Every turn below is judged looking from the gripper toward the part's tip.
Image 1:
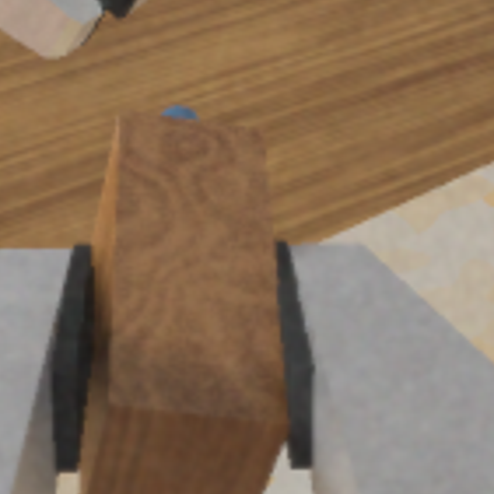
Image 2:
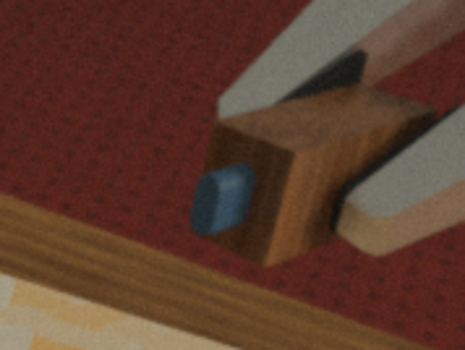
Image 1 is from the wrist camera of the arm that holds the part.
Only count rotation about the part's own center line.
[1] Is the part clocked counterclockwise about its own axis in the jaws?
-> No

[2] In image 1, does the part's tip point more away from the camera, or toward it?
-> Away

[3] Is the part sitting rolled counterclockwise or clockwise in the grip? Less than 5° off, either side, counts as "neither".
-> Clockwise

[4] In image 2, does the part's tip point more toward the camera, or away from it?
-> Toward
